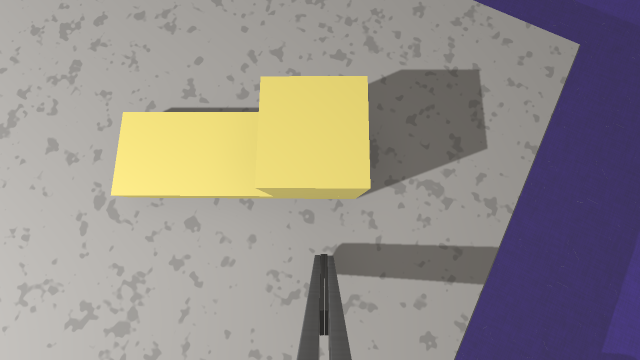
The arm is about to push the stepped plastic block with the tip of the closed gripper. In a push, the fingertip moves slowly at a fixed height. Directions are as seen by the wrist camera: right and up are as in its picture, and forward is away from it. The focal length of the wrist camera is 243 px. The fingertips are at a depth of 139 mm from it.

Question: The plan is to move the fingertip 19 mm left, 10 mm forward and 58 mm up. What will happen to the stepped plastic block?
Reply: It slides, and turns counterclockwise by about 10° (seen from above).

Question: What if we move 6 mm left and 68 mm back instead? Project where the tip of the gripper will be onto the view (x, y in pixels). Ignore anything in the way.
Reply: [308, 345]

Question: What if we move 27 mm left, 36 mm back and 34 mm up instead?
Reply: [262, 214]
